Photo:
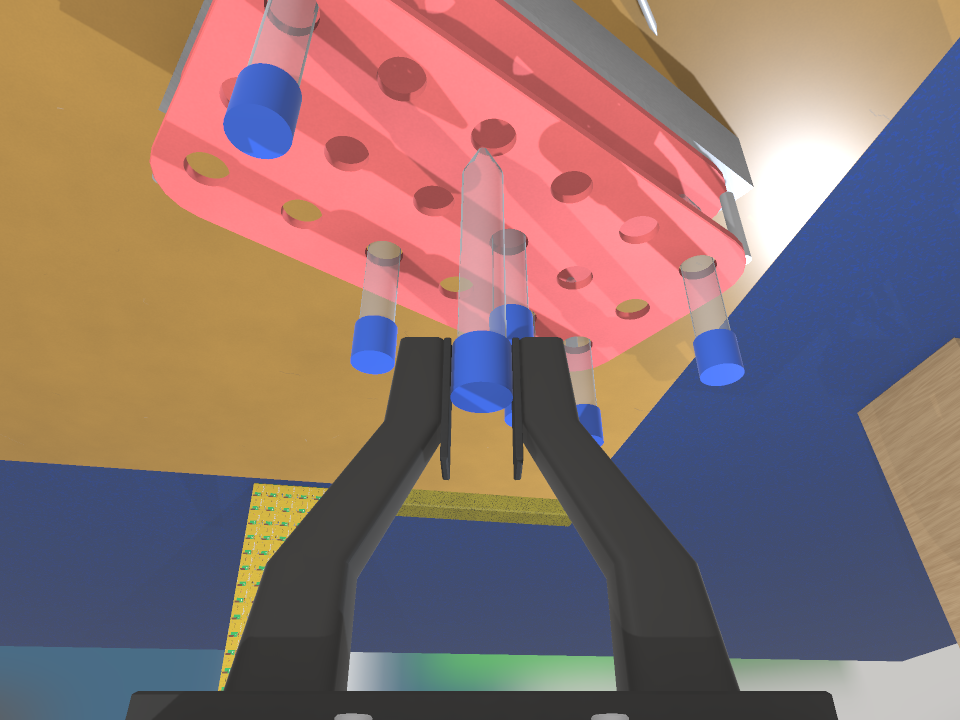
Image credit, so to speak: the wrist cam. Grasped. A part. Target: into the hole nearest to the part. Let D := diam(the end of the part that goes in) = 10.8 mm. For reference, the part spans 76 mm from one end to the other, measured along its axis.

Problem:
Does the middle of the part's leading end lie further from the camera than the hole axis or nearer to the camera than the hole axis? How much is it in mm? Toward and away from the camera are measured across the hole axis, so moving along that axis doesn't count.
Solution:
further, 1 mm

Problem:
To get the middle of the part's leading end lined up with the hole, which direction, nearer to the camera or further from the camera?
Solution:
nearer

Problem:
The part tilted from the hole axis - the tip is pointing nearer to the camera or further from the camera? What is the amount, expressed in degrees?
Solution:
0 degrees

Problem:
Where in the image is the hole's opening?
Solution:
(493, 138)

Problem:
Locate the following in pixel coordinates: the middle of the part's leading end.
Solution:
(482, 151)

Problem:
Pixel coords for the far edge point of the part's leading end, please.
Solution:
(482, 155)

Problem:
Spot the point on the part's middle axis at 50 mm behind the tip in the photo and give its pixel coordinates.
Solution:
(482, 297)

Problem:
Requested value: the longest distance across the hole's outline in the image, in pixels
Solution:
46 px

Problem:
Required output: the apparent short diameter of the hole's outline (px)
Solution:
38 px

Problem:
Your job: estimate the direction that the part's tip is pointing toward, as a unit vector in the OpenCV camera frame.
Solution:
[0.00, -0.84, 0.55]

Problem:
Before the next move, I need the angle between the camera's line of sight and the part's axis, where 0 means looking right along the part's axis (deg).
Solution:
40 degrees

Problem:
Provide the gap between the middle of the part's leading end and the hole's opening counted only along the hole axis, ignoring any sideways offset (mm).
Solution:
4 mm

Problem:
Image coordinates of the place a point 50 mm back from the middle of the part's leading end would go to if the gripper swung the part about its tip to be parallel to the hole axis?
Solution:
(482, 298)

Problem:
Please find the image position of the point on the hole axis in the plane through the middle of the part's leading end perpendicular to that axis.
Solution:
(493, 148)

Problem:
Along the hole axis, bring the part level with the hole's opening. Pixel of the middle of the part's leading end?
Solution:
(482, 140)
